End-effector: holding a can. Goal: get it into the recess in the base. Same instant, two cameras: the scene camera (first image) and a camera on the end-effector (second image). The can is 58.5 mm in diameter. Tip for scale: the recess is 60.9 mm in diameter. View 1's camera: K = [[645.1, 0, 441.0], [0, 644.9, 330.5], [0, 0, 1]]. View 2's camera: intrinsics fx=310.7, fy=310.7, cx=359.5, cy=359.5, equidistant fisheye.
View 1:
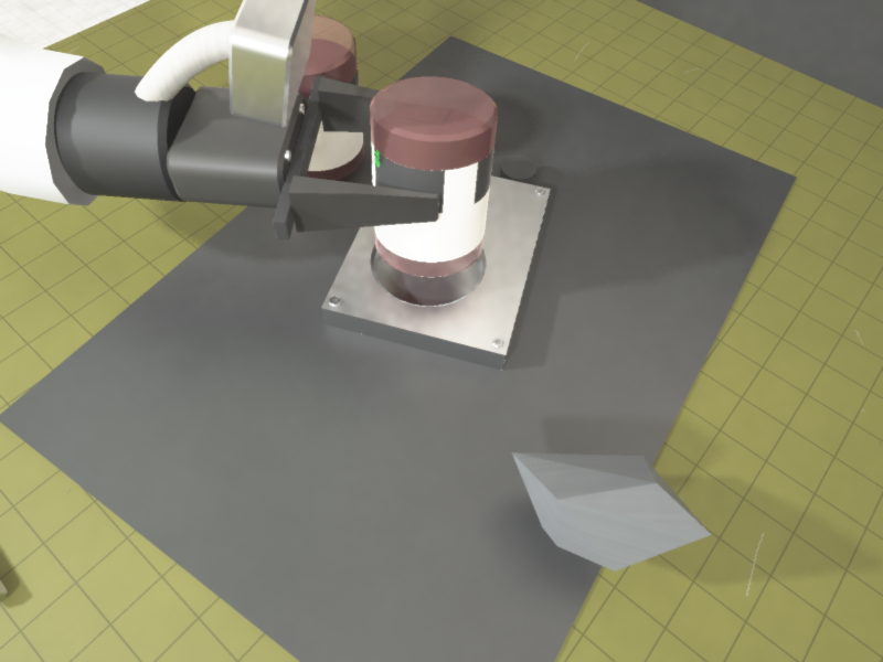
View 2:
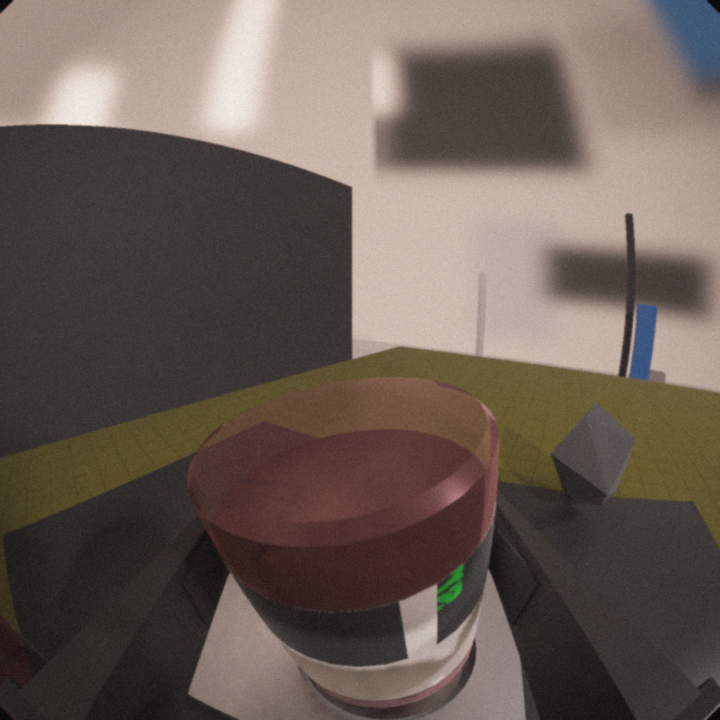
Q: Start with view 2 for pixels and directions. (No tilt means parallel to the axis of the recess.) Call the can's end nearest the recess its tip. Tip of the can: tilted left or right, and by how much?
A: Right by 9°
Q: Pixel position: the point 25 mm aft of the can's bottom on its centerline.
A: (375, 596)
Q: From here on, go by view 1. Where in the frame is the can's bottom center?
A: (429, 243)
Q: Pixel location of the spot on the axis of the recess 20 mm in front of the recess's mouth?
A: (429, 235)
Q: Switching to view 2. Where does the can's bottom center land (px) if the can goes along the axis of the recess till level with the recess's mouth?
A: (382, 645)
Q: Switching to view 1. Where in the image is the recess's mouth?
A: (428, 260)
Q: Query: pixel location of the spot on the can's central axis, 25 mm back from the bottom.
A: (430, 206)
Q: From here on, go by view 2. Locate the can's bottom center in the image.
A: (384, 632)
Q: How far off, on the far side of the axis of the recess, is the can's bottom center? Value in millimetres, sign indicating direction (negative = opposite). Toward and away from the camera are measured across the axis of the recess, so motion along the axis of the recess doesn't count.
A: 0
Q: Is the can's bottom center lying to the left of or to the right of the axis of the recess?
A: left
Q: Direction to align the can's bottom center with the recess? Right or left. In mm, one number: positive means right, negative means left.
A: 2
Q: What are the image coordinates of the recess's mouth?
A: (387, 645)
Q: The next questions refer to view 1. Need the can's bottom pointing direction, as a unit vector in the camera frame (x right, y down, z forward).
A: [-0.04, 0.68, 0.73]
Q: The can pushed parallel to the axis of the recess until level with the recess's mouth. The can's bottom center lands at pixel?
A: (428, 258)
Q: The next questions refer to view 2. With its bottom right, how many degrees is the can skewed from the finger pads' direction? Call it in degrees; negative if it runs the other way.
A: 9
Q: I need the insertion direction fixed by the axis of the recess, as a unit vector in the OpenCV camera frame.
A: [0.00, 0.98, 0.22]
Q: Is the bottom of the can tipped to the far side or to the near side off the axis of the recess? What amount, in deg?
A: 2° to the far side
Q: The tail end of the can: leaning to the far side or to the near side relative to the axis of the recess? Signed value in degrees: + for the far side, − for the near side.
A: -2
